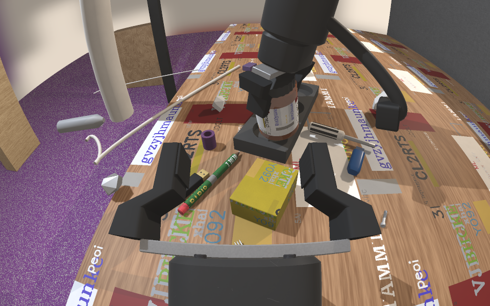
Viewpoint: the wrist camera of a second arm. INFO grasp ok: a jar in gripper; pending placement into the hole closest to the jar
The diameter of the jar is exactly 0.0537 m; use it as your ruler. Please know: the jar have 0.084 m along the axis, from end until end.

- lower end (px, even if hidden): [278, 125]
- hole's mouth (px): [272, 129]
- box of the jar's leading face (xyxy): [260, 112, 297, 140]
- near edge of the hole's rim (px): [271, 141]
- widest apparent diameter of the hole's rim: 40 px
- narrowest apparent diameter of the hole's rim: 23 px
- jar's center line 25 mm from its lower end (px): [277, 112]
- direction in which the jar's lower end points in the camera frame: [0.20, 0.57, 0.80]
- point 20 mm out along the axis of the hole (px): [272, 116]
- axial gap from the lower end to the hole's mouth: 8.9 mm
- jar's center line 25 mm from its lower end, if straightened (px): [279, 109]
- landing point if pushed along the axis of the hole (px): [278, 131]
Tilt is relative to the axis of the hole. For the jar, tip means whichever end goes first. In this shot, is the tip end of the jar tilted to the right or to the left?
It's tilted to the right.
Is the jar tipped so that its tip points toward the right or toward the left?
Its tip points toward the right.
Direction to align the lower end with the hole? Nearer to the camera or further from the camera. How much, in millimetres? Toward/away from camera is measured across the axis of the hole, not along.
Can't tell exactly from this view: probably between 0.0 mm and 11.0 mm further. A closer look or another angle would help.
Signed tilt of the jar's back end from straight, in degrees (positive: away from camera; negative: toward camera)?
-14°
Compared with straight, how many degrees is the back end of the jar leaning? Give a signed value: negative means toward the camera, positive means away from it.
-14°
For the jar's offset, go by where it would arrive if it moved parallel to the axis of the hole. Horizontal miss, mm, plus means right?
8.4 mm
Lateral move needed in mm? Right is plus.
-8.4 mm
